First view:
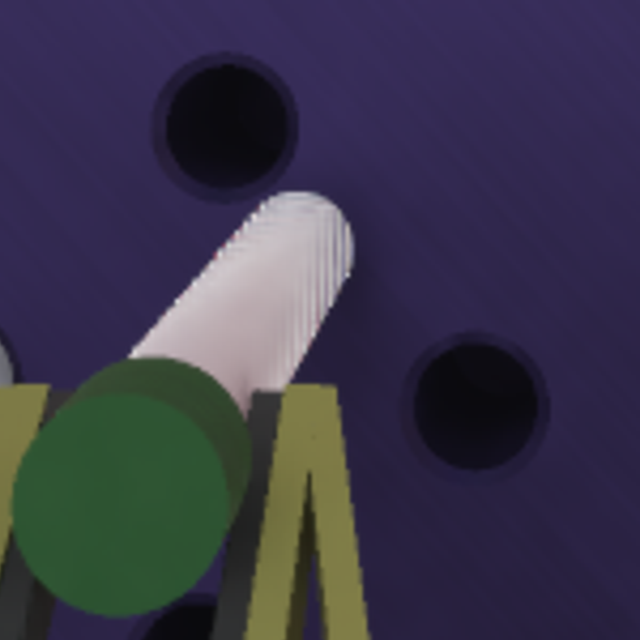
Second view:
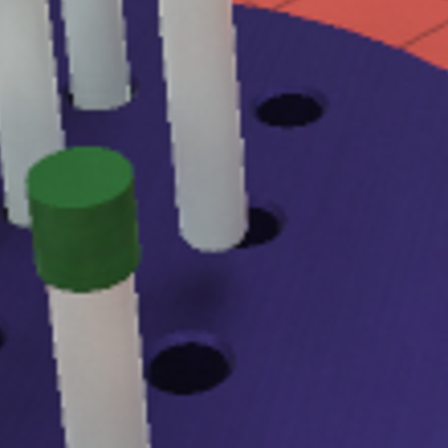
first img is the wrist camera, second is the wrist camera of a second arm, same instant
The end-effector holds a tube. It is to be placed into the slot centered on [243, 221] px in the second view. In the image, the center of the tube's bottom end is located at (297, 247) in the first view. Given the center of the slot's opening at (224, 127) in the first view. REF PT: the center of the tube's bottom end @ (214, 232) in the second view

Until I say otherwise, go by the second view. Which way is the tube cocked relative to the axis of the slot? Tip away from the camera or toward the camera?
Away
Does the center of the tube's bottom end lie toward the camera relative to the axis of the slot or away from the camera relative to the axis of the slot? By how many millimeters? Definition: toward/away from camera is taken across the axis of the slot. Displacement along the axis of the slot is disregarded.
11.2 mm toward
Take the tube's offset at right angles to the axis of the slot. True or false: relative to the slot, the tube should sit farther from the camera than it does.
True
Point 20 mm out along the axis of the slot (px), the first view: (186, 145)
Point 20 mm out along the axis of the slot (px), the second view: (236, 107)
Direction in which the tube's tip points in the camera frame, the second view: [0.05, 0.86, 0.51]
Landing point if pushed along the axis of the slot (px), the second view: (217, 269)
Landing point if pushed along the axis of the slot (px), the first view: (307, 239)
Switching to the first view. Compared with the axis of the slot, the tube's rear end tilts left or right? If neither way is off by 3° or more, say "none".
none
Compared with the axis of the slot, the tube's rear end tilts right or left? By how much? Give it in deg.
1.8° right
